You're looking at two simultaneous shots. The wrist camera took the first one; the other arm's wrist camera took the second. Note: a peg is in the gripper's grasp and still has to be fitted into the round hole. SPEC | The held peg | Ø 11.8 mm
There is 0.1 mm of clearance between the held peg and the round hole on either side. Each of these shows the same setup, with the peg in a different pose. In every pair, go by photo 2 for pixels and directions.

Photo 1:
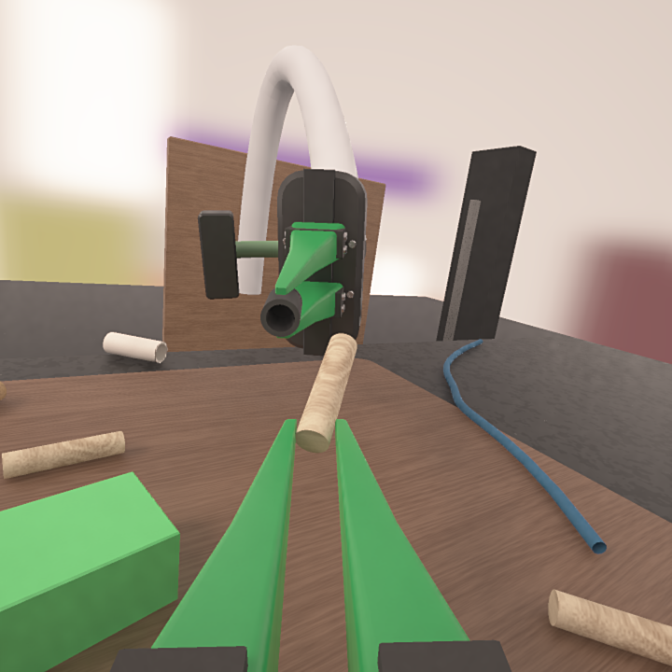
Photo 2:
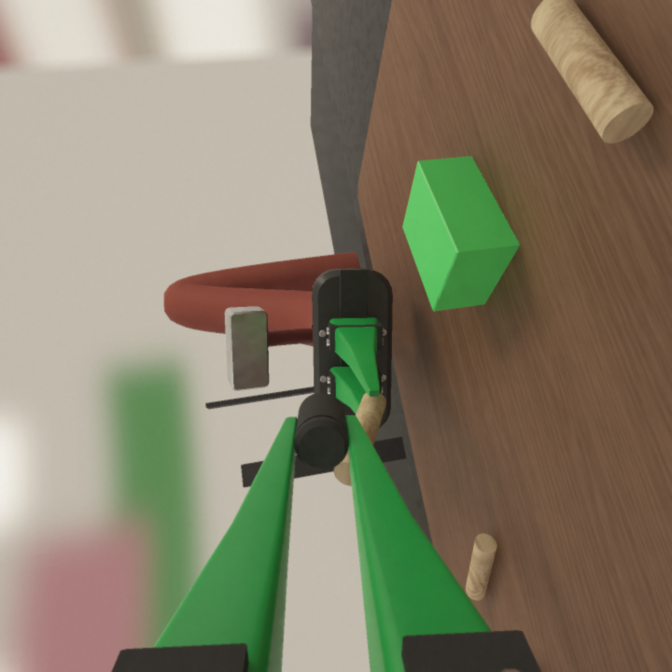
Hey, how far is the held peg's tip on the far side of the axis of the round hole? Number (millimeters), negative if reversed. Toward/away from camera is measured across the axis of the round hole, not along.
27.3
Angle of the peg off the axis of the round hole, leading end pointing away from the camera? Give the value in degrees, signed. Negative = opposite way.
13.8
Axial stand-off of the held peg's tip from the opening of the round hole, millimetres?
3.9 mm

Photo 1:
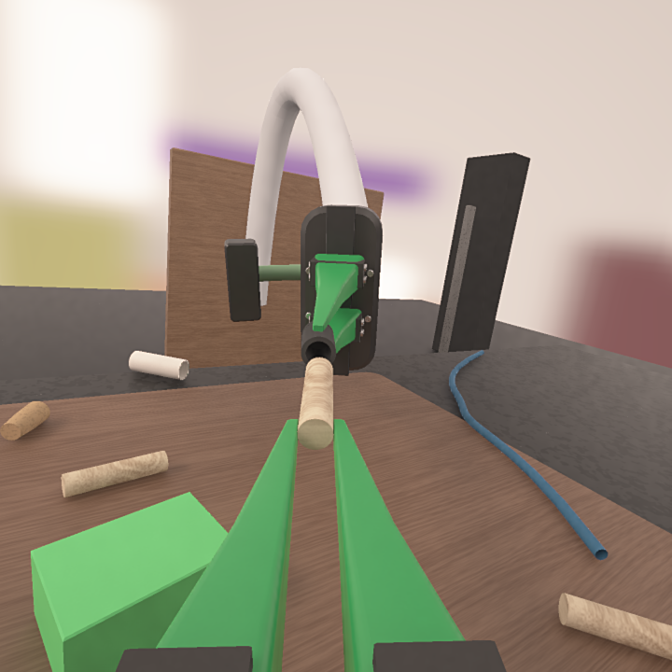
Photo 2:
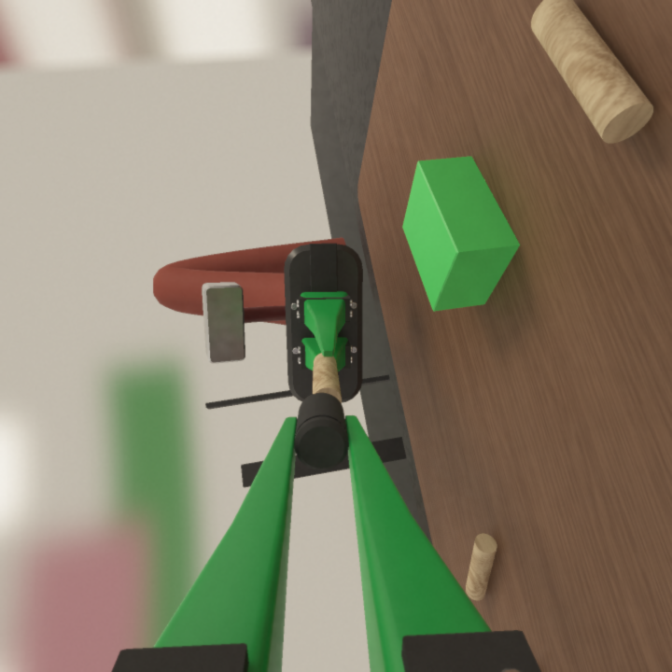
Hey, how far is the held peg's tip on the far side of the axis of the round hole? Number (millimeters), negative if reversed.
0.3
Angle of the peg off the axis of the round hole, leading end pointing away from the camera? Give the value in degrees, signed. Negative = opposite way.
2.3
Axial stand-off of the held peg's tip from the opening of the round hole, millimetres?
13.8 mm

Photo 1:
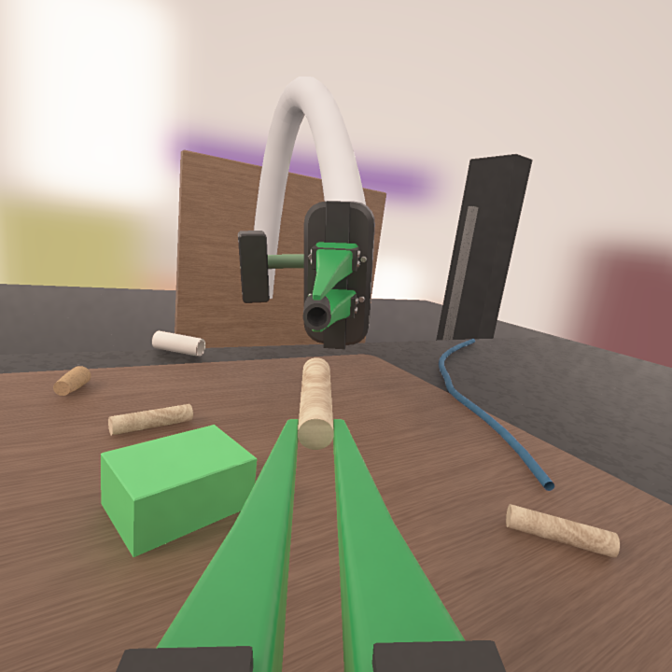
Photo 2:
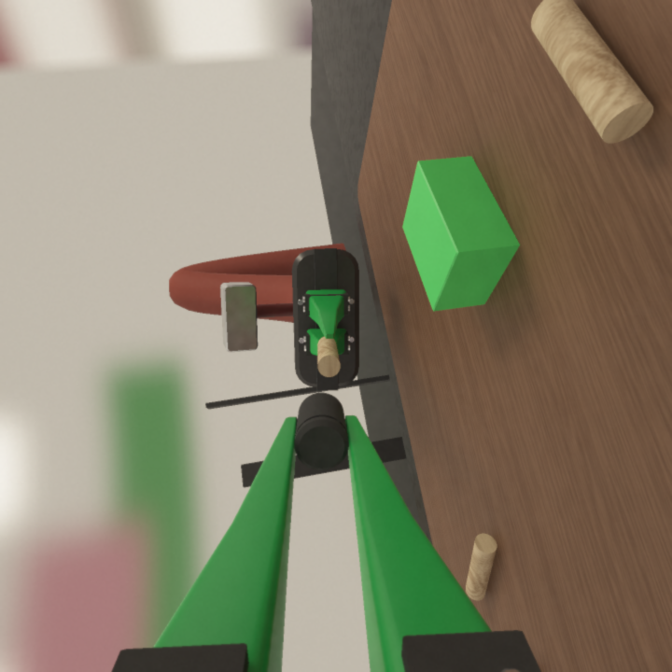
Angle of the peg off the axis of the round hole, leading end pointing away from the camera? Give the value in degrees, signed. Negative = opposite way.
0.0
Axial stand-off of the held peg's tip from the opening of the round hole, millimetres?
65.7 mm

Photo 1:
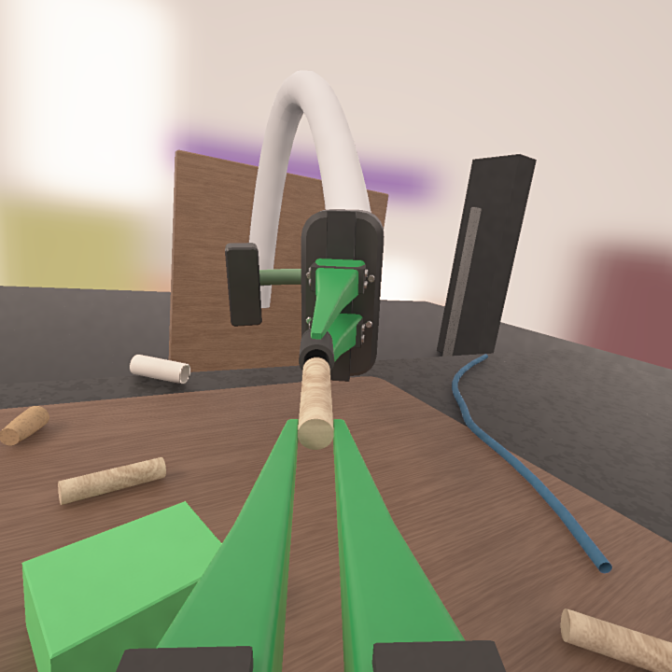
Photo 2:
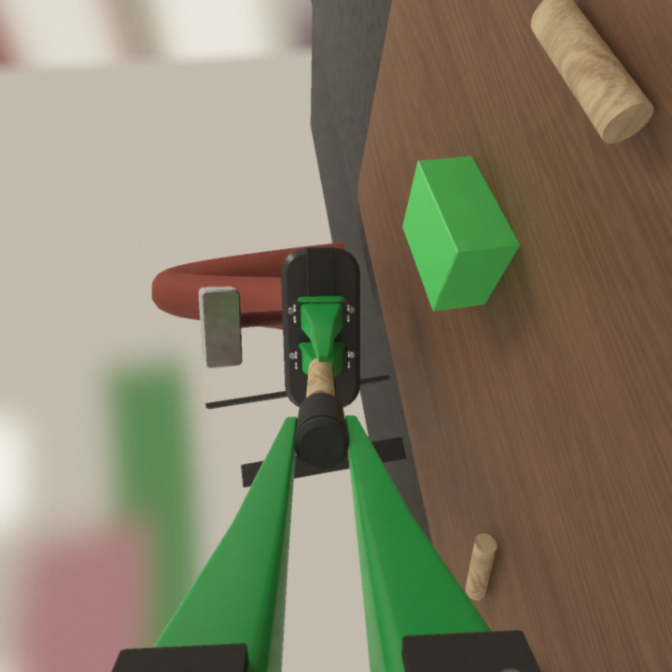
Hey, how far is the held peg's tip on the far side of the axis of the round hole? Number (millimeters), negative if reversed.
0.0
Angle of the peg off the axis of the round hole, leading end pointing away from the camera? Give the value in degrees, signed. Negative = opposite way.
0.0
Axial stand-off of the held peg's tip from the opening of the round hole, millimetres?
10.0 mm
